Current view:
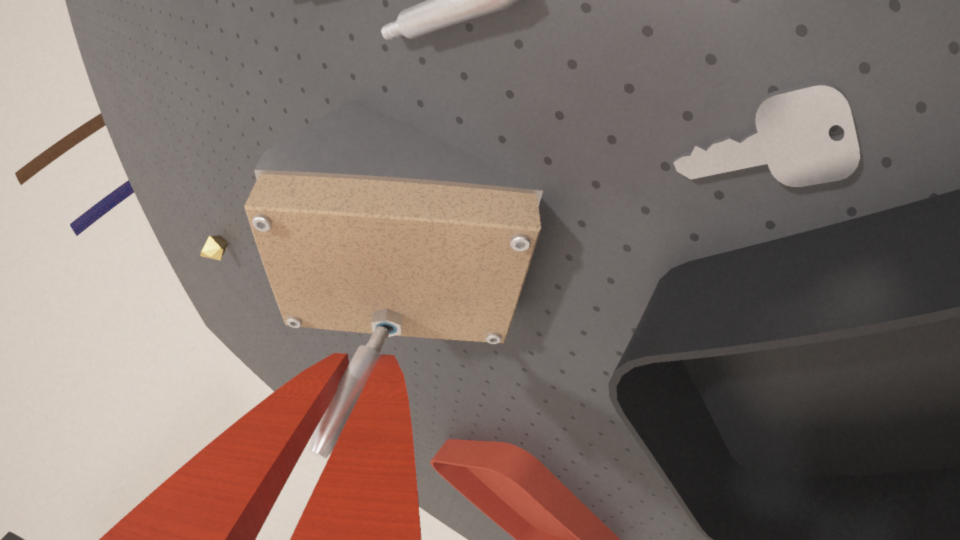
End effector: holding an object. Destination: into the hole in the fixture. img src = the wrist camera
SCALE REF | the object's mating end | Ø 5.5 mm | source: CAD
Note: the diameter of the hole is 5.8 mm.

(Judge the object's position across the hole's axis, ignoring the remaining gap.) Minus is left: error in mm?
-1.0 mm
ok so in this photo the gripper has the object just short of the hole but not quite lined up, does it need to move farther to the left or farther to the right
farther to the right
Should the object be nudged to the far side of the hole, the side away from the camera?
Yes
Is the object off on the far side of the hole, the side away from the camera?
No
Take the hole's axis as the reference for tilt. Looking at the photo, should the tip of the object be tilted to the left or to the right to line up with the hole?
To the left.
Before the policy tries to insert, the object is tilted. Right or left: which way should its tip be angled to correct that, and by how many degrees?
Left, 19 degrees
